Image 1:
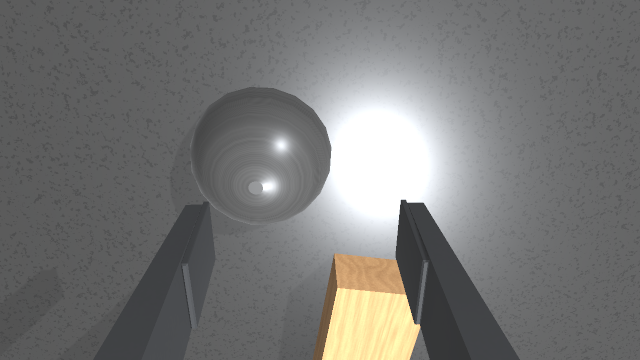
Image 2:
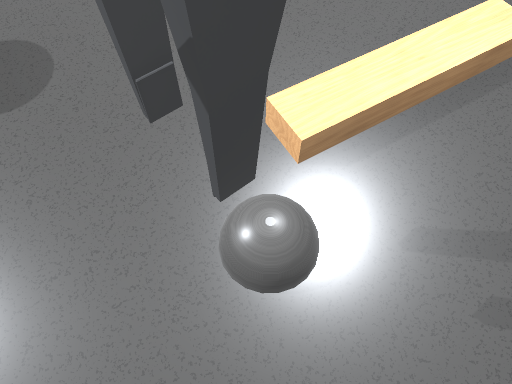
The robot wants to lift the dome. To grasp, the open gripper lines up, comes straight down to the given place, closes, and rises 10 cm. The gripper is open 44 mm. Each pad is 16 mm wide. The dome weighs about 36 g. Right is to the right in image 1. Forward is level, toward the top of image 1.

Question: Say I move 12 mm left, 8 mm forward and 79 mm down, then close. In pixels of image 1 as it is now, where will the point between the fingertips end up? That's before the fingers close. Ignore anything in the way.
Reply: [271, 96]

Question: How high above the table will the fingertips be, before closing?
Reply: 20 mm

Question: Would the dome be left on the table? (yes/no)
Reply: yes
